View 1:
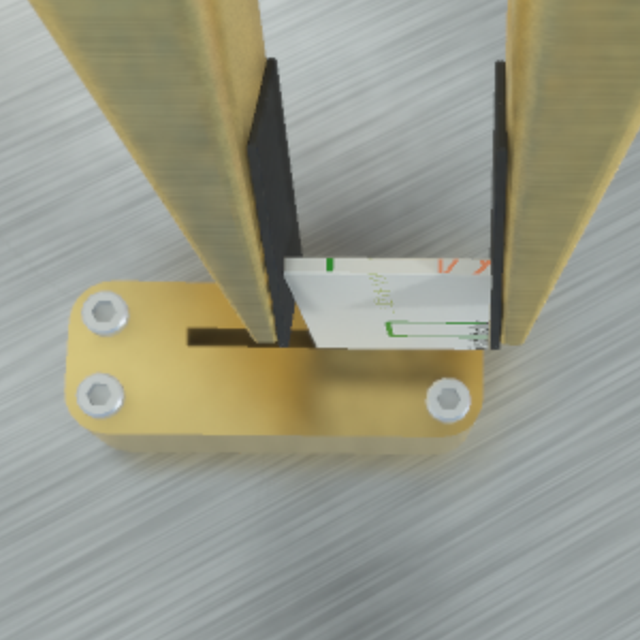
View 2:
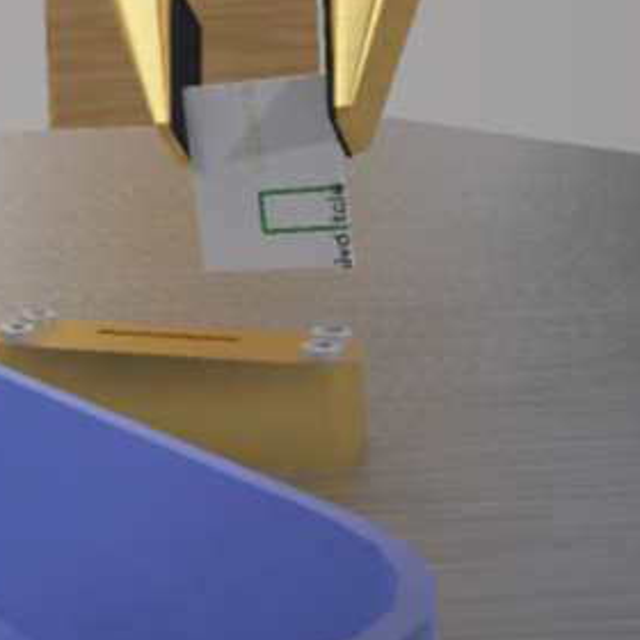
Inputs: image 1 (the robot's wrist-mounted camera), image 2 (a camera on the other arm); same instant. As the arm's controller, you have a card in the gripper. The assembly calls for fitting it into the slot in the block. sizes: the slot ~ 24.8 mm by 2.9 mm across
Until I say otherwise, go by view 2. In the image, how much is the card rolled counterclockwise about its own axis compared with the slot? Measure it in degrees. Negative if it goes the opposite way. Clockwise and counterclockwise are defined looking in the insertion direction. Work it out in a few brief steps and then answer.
Across its leading end, its midline runs from (206, 273) to (353, 266)
Matched to the slot, that would run from (205, 273) to (353, 266)
So it's rolled about 1° clockwise
Final answer: -1
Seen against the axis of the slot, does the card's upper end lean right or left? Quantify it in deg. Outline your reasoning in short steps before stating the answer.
Leading end at (278, 270)
30 mm back along its center line: (256, 92)
If it were straight, that would be at (272, 91)
The difference has a component of 15.7 px left
At about 6.25 px/mm, that's 15.7 / 6.25 = 2.5 mm
Its upper end leans asin(2.5 / 30) = 5° that way, so its leading end points right
Final answer: left, 5°
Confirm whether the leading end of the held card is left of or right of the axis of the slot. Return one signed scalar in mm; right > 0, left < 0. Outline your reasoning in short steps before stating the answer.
Leading end at (278, 270), slot at (167, 335)
Gap along the axis ≈ 13.0 mm
Pushed straight in, it lands at (280, 346)
Its miss has a component of 113.5 px right
Scale that way ≈ 6.07 px/mm
Offset = 113.5 / 6.07 = 18.7 mm
Final answer: 18.7
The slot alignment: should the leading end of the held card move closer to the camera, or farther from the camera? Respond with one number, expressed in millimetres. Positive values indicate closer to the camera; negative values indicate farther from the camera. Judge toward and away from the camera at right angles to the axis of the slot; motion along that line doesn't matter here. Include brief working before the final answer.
View 2: leading end at (278, 270), slot at (167, 335)
View 1: leading end at (402, 342), slot at (269, 338)
Let g be the gap along the axis, d the offset away from view 2's camera, and s the offset to the right in view 2
s ≈ 18.7 mm
In view 2 it looks 11.1 mm out along the axis: 0.98 g + 0.2 d - 0.01 s = 11.1
In view 1 it looks -5.7 mm out along the axis: 0.26 g + 0.96 d - 0.11 s = -5.7
Solving: g = 13.0 mm, d = -7.3 mm
Final answer: -7.3
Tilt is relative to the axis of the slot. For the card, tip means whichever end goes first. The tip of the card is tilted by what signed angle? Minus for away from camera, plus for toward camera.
+2°
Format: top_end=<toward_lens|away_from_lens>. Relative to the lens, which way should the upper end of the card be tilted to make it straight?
top_end=toward_lens
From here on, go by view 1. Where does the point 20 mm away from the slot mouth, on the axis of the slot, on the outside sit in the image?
(258, 300)
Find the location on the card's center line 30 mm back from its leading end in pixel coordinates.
(388, 271)
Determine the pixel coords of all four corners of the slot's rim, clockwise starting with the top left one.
(186, 327), (351, 330), (351, 349), (186, 346)
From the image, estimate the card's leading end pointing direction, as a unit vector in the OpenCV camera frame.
[0.00, 0.22, 0.98]
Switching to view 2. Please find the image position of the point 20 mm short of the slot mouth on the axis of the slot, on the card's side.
(163, 222)
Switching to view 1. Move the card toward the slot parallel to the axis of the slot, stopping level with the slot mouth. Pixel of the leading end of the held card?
(399, 363)
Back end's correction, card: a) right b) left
a
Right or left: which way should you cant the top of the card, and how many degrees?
Right, 5 degrees
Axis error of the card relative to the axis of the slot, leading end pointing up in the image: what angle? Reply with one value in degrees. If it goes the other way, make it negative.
-1
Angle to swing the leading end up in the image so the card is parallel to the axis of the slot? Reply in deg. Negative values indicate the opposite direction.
1
